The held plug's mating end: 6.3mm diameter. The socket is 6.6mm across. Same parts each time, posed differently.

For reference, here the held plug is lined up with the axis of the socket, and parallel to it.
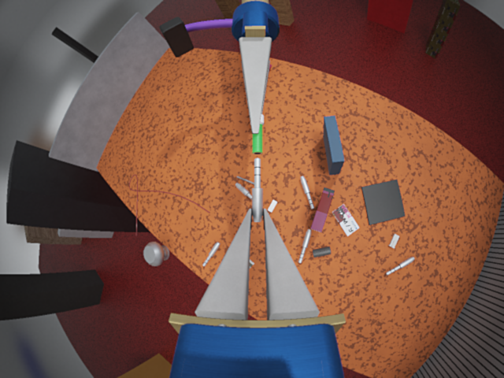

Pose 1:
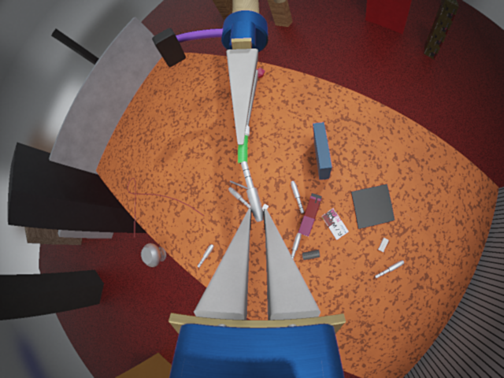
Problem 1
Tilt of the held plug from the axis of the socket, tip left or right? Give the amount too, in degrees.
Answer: 15° left

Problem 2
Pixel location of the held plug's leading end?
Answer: (243, 162)

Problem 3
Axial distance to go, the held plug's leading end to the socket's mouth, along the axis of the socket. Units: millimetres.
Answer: 1 mm

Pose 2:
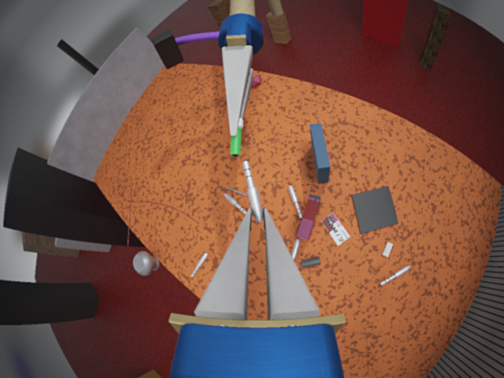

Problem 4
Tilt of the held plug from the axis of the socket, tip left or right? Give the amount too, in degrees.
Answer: 14° left

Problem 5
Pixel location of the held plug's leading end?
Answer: (245, 161)

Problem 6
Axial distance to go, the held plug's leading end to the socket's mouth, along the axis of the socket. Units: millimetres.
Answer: 5 mm

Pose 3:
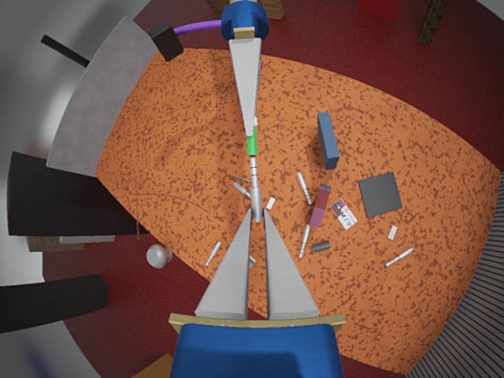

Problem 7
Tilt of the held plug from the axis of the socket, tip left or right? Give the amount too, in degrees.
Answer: 2° left

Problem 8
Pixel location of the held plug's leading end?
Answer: (252, 158)

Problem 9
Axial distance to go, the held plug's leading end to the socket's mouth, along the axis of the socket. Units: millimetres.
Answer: 4 mm

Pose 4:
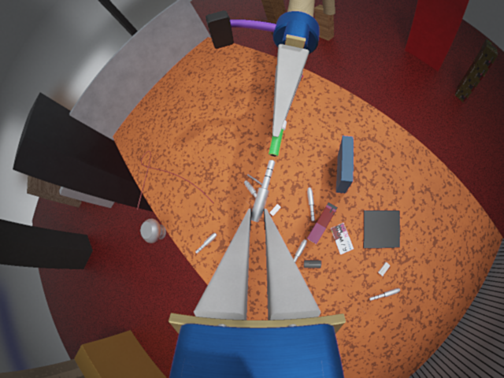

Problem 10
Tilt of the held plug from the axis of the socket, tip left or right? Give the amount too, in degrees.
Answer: 4° right

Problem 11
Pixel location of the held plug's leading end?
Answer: (272, 160)

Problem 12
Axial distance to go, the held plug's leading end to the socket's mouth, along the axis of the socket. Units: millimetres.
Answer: 9 mm
